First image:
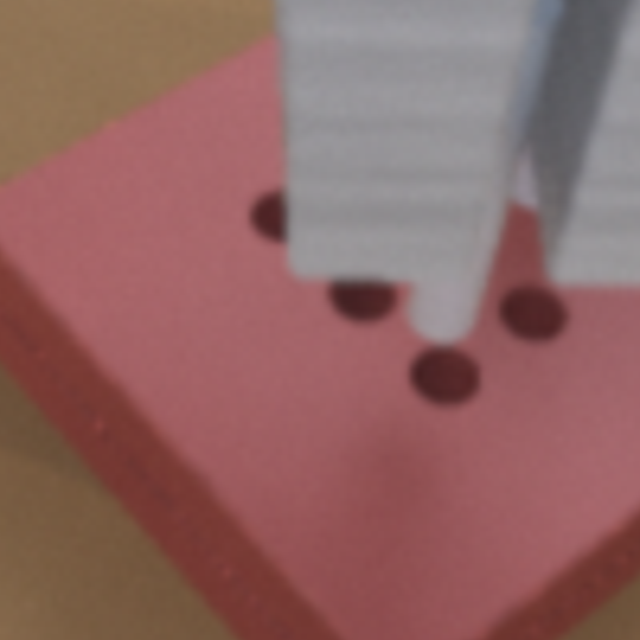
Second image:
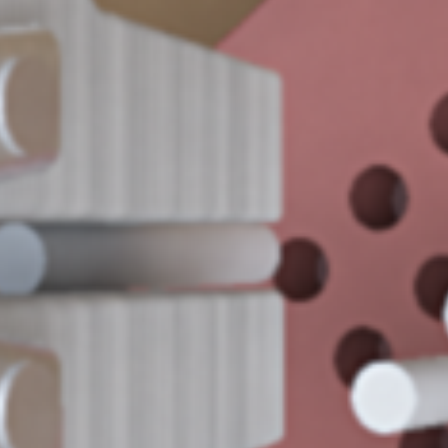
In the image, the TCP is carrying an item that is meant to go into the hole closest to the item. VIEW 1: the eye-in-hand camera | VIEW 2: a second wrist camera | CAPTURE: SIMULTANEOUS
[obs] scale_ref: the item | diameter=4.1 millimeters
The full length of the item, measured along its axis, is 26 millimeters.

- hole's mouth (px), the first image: (445, 375)
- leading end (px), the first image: (441, 313)
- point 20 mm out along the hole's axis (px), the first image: (499, 167)
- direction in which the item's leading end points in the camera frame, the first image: [-0.02, 0.60, 0.80]
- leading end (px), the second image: (252, 252)
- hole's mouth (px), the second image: (299, 270)
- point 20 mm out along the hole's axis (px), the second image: (140, 273)
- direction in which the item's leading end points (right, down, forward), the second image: [0.38, 0.01, 0.93]
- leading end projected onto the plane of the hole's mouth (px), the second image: (300, 252)
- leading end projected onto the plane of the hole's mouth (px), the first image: (425, 374)
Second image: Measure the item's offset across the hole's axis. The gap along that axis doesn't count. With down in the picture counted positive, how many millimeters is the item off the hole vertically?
-1.2 mm
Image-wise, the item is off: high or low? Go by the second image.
High
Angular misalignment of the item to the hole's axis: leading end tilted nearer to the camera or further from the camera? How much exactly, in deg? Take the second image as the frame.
0°
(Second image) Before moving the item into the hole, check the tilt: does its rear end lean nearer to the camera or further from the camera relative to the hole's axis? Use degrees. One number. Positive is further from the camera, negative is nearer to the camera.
0
